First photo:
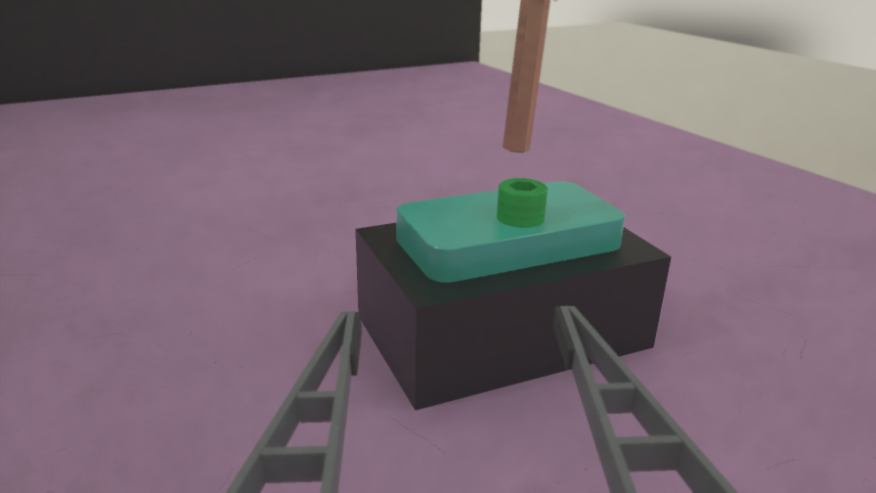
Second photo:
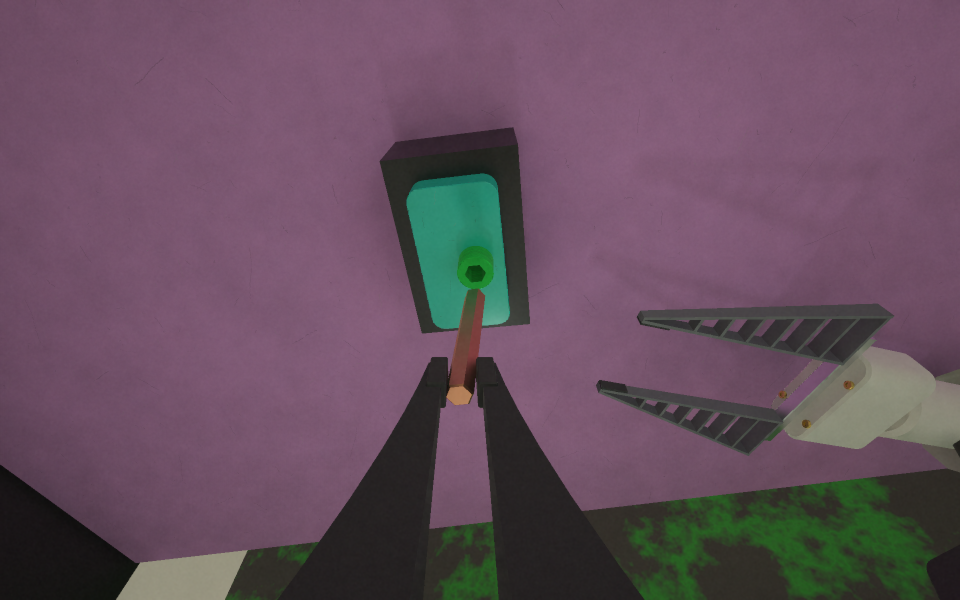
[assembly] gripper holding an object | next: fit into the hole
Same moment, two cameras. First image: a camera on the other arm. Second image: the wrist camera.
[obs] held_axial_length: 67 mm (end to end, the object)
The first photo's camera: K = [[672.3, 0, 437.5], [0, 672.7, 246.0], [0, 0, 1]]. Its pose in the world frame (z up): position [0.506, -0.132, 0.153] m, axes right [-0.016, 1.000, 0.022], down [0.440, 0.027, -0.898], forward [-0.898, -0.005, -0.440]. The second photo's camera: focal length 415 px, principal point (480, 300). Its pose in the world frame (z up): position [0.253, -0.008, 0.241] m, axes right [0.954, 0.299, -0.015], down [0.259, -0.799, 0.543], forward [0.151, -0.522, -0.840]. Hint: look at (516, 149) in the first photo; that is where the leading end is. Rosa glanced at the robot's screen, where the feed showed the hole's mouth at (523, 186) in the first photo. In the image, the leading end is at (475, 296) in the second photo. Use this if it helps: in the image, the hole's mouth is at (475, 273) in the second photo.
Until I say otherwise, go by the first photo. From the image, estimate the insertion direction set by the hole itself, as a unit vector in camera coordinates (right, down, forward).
[-0.02, 0.90, 0.44]
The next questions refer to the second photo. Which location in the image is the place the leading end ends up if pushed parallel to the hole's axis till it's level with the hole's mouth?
(475, 281)
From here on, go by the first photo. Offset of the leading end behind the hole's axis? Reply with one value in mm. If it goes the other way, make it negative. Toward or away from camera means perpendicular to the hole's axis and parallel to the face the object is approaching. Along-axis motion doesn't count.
-2
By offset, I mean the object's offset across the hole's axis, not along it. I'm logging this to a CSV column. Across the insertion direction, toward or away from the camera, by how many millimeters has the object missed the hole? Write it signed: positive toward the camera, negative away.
2
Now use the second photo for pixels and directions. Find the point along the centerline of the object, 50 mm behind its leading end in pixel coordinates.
(464, 362)
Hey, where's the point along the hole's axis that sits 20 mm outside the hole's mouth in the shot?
(474, 296)
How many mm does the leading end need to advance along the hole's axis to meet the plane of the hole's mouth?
14 mm
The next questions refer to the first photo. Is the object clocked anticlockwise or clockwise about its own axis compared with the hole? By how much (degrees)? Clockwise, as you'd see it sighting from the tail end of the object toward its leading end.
Anticlockwise, 5°
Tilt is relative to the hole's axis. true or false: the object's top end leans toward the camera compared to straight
false
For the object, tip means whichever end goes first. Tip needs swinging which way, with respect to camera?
Away from the camera.
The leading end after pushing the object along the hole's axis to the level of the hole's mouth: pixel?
(513, 187)
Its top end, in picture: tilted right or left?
right
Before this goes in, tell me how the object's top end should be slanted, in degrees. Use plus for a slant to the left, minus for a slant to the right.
+3°
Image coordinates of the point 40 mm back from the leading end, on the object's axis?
(531, 30)
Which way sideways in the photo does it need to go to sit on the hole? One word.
right
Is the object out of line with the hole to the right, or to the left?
left
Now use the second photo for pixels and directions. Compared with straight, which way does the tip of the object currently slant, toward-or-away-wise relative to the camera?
Away from the camera
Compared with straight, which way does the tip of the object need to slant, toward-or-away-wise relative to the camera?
Toward the camera
